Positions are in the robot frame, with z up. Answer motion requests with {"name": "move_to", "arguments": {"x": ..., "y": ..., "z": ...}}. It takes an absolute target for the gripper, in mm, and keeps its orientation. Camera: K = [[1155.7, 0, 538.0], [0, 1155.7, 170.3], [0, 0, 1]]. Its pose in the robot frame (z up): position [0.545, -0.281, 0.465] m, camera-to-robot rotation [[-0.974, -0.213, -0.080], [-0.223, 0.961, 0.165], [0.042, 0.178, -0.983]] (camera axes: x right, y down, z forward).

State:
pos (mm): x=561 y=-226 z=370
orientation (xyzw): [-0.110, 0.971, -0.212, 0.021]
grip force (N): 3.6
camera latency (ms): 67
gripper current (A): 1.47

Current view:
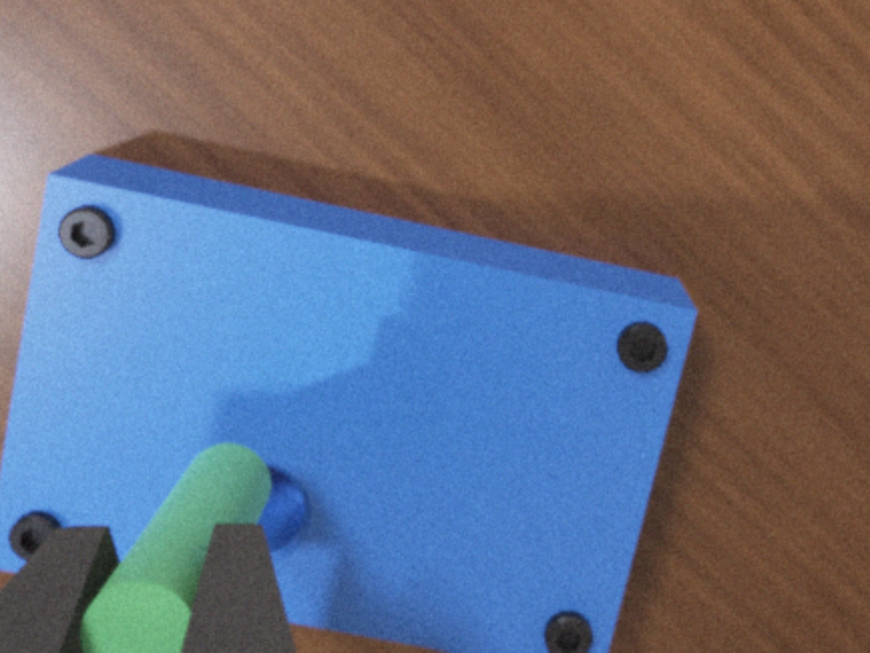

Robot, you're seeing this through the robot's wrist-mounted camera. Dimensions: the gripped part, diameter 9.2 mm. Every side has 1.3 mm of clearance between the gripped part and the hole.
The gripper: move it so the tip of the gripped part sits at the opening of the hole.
{"name": "move_to", "arguments": {"x": 559, "y": -217, "z": 358}}

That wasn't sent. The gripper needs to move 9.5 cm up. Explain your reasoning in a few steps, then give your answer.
Now at x=561 y=-226 z=370
Move by x=0 y=0 z=95
x: 561 + 0 = 561
y: -226 + 0 = -226
z: 370 + 95 = 465
Answer: {"name": "move_to", "arguments": {"x": 561, "y": -226, "z": 465}}
